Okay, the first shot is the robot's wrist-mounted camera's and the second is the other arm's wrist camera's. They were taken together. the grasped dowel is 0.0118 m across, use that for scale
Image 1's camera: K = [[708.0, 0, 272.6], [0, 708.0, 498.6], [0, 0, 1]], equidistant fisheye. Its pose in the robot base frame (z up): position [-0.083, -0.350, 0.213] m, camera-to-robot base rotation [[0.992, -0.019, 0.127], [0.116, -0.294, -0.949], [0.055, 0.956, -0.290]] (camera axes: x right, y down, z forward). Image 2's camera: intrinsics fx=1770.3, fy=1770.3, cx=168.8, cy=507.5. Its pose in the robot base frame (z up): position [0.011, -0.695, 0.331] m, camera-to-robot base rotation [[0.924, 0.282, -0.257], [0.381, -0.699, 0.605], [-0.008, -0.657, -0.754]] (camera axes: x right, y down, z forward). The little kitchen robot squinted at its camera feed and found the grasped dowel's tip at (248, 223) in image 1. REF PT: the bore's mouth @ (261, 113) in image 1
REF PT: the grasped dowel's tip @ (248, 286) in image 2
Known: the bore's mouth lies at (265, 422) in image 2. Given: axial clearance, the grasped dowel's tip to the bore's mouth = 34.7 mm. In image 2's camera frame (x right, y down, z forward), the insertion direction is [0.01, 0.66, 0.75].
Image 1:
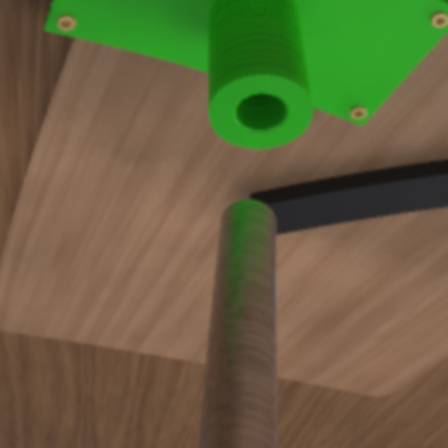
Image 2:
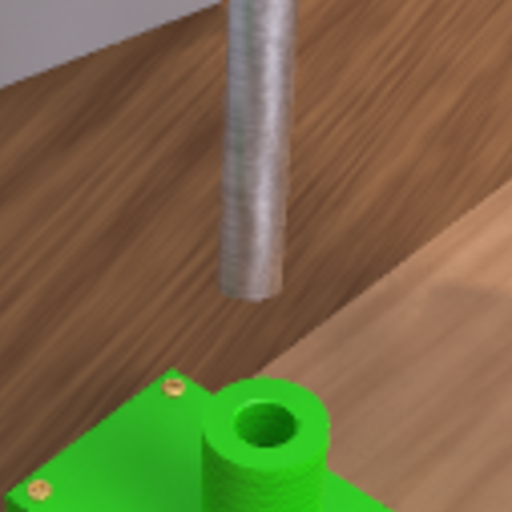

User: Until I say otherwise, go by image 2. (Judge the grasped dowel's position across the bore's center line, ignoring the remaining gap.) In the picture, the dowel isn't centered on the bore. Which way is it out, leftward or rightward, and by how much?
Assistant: Leftward, 4.3 mm

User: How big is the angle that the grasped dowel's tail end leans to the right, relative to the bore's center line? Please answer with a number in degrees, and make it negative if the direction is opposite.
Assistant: +1

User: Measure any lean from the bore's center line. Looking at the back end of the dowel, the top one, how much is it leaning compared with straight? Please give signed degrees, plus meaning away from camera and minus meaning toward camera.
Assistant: +19°

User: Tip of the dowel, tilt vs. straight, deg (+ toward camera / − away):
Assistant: 19°

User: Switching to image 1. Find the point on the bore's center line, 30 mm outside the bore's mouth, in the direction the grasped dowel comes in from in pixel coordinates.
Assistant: (267, 204)

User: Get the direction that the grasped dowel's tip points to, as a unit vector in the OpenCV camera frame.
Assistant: [0.00, -0.81, 0.58]

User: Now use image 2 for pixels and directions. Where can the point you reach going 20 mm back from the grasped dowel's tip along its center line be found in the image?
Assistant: (254, 181)

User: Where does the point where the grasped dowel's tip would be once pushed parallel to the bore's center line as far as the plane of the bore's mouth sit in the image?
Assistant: (243, 419)

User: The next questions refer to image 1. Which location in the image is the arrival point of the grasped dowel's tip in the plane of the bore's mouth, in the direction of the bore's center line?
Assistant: (243, 115)
